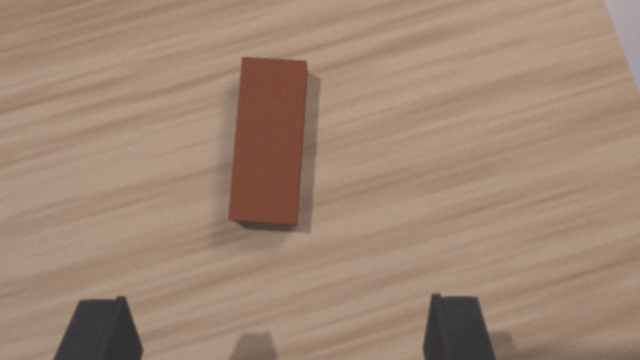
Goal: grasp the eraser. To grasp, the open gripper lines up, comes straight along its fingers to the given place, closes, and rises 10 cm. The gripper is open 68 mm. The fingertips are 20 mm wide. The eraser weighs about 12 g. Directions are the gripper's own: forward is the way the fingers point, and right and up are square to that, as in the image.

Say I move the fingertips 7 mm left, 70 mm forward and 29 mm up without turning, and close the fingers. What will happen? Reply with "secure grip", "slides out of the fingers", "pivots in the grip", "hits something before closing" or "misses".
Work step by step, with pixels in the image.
Open fingertips: [155, 75] and [378, 73]
Their height above the table: 31 mm
Way in: clear.
Between the pads: nothing. They close 17 mm to the side of it.
Answer: misses

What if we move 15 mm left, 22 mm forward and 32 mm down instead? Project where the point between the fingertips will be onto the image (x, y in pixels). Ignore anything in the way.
[241, 331]

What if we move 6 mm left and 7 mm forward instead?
[257, 297]
